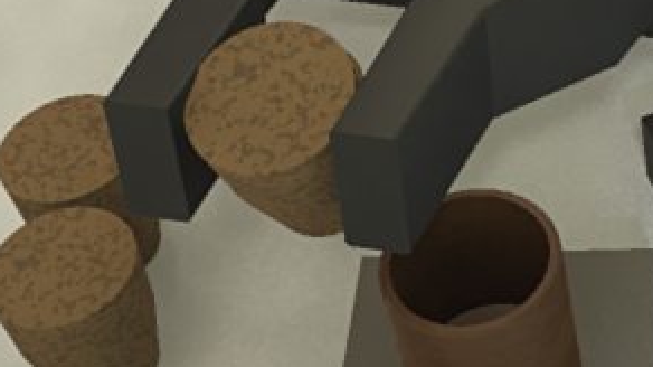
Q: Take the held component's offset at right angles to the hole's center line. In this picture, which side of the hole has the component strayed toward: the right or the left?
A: It has strayed toward the left.
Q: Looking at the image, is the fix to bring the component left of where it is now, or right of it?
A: The fix is to bring it right.
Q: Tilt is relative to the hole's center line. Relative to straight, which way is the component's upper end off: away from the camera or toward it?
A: Its upper end is off toward the camera.
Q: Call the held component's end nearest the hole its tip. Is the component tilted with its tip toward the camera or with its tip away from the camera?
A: It's tilted 12° with its tip away from the camera.
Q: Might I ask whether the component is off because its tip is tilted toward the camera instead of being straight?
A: No
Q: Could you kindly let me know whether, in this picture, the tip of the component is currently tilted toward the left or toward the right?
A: The tip is tilted toward the right.
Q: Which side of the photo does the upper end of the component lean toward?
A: The left.
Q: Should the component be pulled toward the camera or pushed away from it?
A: pulled
